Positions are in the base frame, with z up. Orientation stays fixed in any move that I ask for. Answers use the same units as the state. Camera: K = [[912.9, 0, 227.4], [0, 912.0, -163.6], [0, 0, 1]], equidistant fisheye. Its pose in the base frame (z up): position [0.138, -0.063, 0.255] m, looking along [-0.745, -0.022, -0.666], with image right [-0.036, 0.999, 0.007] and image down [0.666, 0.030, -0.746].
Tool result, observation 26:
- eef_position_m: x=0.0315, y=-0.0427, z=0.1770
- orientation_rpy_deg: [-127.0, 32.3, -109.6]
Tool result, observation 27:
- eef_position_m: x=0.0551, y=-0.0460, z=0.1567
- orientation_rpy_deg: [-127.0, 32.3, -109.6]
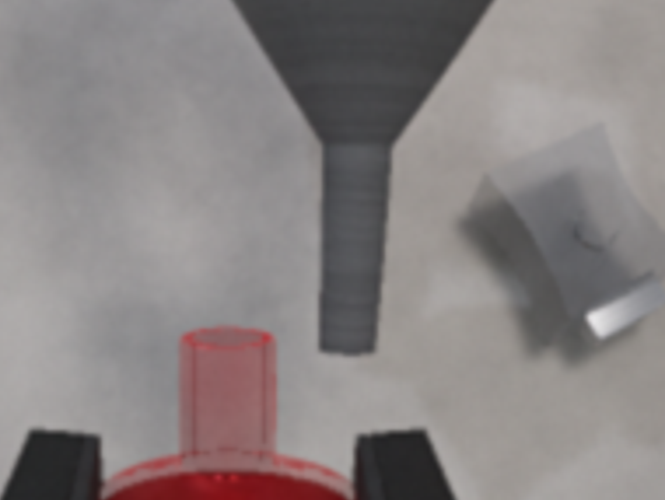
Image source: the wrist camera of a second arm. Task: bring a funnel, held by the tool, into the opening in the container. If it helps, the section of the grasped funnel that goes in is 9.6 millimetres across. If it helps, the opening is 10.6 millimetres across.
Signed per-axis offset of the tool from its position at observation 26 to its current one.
x=0.0236, y=-0.0033, z=-0.0203
